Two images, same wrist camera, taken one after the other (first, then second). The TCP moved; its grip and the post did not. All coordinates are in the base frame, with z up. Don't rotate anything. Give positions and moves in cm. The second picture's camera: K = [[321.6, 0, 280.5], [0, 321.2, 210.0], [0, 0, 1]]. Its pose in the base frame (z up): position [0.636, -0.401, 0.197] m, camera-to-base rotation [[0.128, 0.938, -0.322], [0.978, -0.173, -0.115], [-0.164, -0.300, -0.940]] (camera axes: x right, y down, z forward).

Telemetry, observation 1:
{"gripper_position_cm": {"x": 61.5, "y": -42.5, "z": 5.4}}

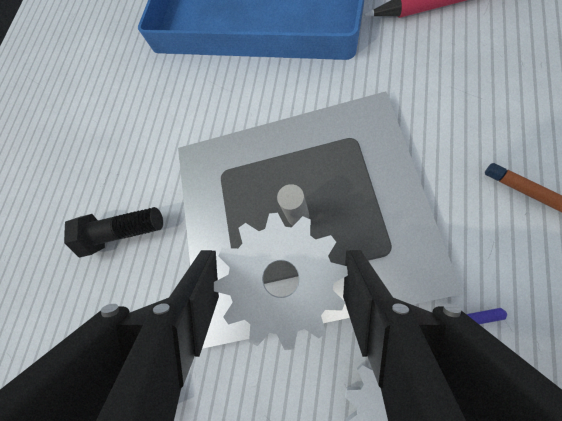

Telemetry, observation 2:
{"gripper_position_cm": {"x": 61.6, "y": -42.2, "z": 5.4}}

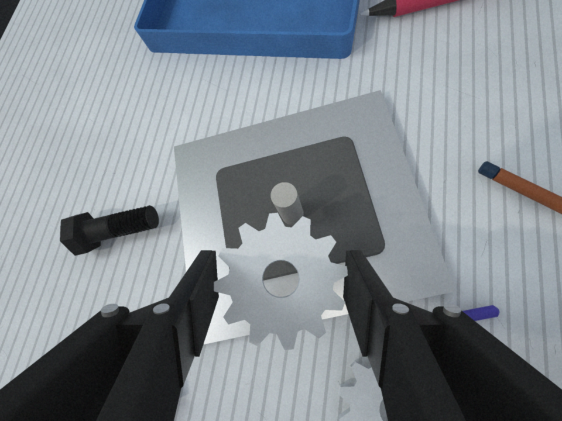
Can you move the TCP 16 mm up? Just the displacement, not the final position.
{"x": 0.0, "y": 0.0, "z": 1.6}
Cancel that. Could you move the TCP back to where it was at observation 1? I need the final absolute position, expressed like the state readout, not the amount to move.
{"x": 61.5, "y": -42.5, "z": 5.4}
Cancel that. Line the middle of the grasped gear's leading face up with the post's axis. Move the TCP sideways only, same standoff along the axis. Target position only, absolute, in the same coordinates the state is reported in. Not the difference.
{"x": 57.4, "y": -41.6, "z": 5.4}
